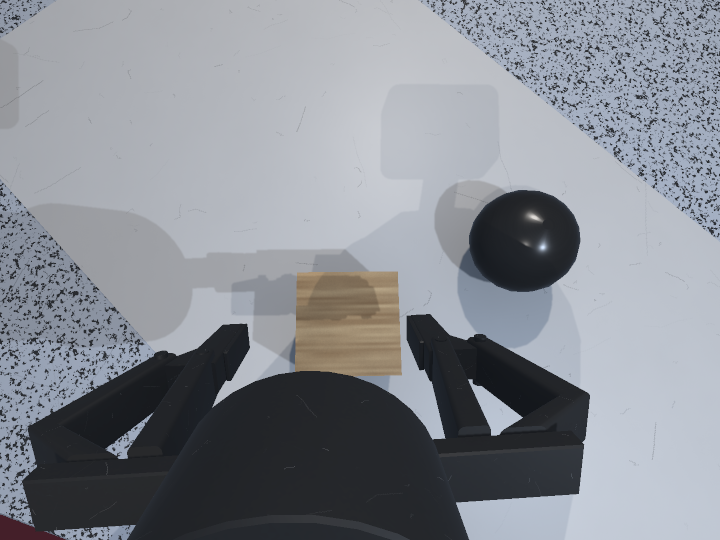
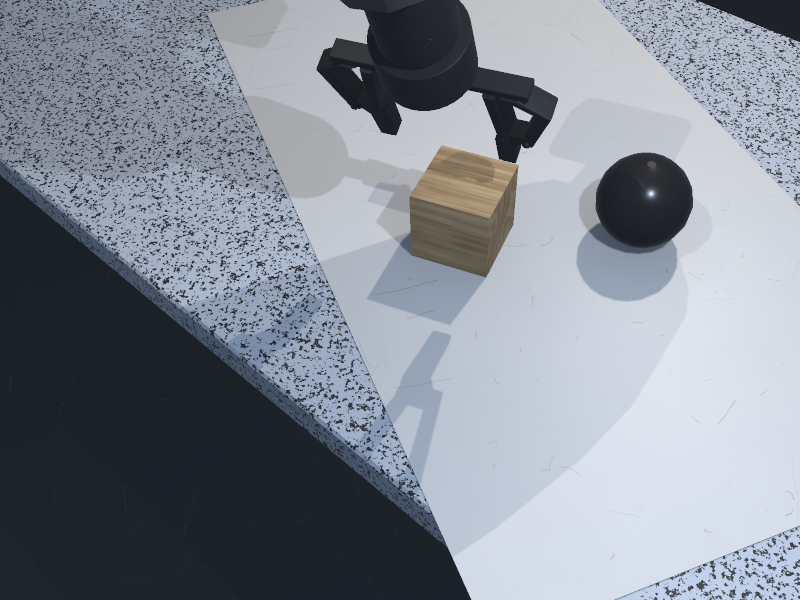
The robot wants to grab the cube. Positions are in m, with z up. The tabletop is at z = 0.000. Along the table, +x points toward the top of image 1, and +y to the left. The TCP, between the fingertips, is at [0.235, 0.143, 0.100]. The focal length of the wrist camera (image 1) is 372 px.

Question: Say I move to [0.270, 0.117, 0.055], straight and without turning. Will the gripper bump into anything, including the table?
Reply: Yes.
